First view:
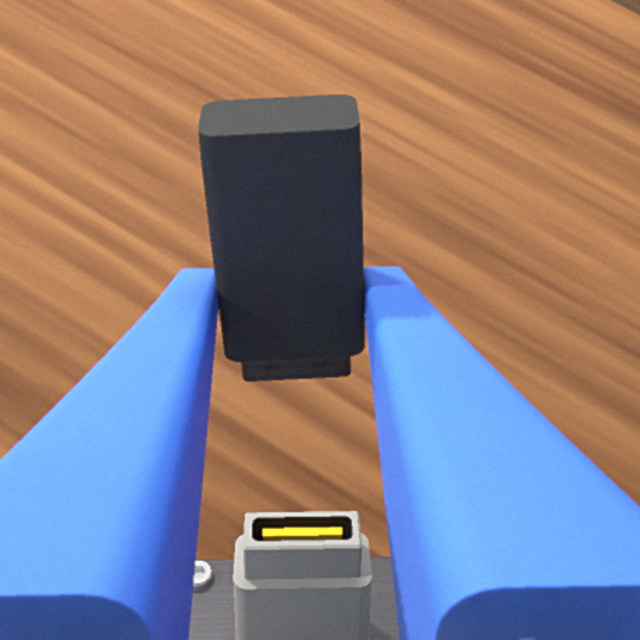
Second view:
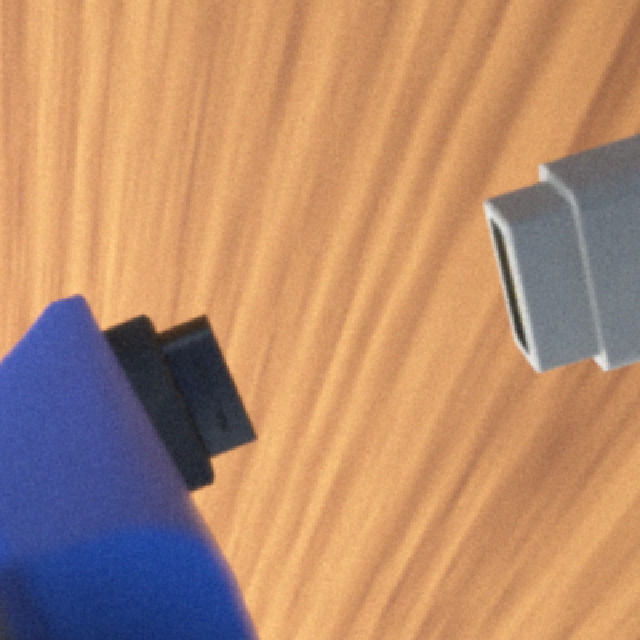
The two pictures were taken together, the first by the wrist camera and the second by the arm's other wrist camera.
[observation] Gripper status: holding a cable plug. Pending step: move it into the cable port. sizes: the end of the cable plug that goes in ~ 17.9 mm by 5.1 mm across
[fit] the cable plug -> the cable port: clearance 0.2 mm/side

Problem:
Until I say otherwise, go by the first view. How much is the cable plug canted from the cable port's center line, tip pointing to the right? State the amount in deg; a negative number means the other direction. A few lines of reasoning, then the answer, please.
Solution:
Tip at (296, 369)
30 mm back along its center line: (286, 219)
If it were straight, that would be at (295, 209)
The difference has a component of 9.6 px to the left
At about 6.64 px/mm, that's 9.6 / 6.64 = 1.4 mm
Its back end leans asin(1.4 / 30) = 3° that way, so its tip points to the right
Final answer: 3
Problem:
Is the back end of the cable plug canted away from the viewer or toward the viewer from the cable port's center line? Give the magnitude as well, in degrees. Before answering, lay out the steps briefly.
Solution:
Tip at (296, 369)
30 mm back along its center line: (286, 219)
If it were straight, that would be at (295, 209)
The difference has a component of 8.7 px toward the viewer
At about 3.19 px/mm, that's 8.7 / 3.19 = 2.7 mm
Its back end leans asin(2.7 / 30) = 5° that way, so its tip points away from the viewer
Final answer: 5° toward
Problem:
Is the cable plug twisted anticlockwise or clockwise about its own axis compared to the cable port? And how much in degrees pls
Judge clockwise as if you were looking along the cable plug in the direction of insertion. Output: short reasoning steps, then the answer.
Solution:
Across its tip, its midline runs from (242, 372) to (350, 366)
Matched to the cable port, that would run from (242, 372) to (350, 366)
So it's rolled about 0°
Final answer: 0°
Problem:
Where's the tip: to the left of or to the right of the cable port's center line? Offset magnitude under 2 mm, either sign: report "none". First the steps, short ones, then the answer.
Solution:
Tip at (296, 369), cable port at (302, 528)
Gap along the axis ≈ 35.6 mm
Pushed straight in, it lands at (297, 527)
Its miss has a component of 4.6 px to the left
Scale that way ≈ 5.51 px/mm
Offset = 4.6 / 5.51 = 0.8 mm
Final answer: none
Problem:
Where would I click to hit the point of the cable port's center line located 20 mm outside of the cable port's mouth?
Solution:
(302, 443)
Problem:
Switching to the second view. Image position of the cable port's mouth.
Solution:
(510, 287)
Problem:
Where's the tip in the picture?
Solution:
(232, 377)
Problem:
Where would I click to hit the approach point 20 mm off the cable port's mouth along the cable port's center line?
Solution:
(351, 335)
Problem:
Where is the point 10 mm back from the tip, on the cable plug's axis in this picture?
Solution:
(159, 406)
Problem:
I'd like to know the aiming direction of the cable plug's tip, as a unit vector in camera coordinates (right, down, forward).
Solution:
[0.92, -0.38, -0.05]
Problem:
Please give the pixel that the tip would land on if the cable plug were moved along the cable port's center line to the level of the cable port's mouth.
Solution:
(510, 292)
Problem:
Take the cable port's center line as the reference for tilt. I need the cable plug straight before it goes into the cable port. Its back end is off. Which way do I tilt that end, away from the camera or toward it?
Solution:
Away from the camera.
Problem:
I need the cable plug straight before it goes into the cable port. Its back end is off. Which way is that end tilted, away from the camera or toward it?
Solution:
Toward the camera.
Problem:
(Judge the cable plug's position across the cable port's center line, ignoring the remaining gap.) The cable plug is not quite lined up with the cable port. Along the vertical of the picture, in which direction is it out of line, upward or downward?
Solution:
Downward
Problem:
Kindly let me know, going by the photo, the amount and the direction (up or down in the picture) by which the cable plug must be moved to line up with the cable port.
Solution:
Up, 0.6 mm
